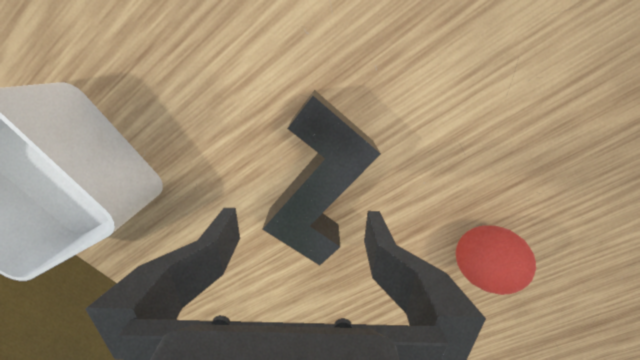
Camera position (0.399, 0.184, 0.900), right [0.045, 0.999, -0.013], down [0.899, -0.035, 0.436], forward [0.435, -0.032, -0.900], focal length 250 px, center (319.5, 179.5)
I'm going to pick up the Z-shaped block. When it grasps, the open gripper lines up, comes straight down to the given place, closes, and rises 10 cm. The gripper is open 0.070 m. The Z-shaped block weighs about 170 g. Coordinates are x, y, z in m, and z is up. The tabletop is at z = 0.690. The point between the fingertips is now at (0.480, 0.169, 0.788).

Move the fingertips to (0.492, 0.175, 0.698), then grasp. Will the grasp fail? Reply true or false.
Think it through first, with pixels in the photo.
Open fingertips: (278, 175) and (356, 176)
Their height above the table: 0.008 m
Way in: clear.
The fingers overlap it by 0.027 m from their tips.
Width at the pads: 0.051 m
Once gripped, the pads press on it head-on.
Weight: about 170 g
Center of mass: (317, 184), 0.006 m horizontally from the middle of where it's gripped
The pads can hold that.
Answer: false

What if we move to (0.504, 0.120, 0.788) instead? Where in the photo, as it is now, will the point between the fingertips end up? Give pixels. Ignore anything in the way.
(224, 260)

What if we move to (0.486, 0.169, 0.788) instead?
(302, 233)

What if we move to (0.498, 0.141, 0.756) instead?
(268, 220)

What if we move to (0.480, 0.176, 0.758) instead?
(316, 197)

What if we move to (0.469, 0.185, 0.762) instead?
(329, 184)

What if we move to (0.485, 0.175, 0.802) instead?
(312, 249)

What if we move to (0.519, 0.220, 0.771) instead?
(384, 254)

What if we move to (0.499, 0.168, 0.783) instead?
(303, 245)
